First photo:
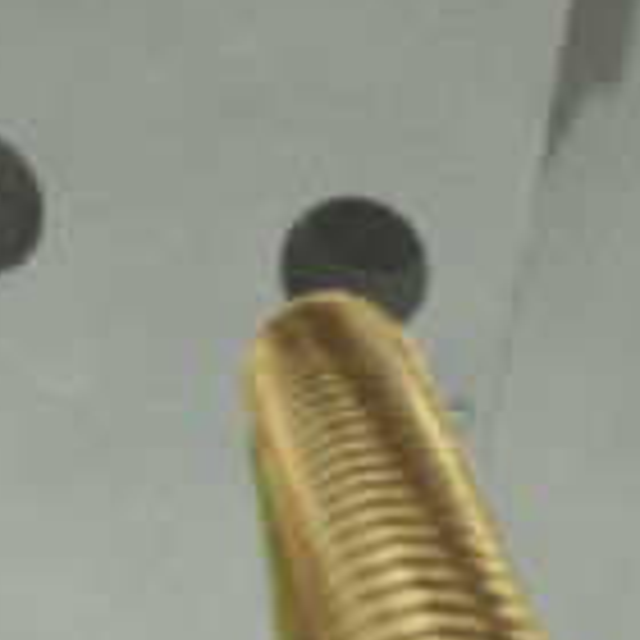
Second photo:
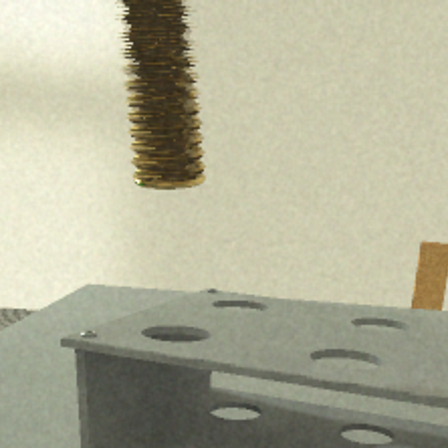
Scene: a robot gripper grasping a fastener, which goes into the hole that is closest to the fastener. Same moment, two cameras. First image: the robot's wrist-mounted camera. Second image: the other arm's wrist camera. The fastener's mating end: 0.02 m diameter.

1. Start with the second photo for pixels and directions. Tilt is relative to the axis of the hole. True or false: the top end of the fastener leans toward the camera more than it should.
True

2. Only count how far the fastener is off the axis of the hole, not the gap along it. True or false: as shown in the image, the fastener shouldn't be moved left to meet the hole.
True

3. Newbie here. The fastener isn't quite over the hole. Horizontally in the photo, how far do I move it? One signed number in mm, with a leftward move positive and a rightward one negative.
-1.8 mm

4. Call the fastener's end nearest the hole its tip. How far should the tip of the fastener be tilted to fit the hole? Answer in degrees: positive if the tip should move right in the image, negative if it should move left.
-5°
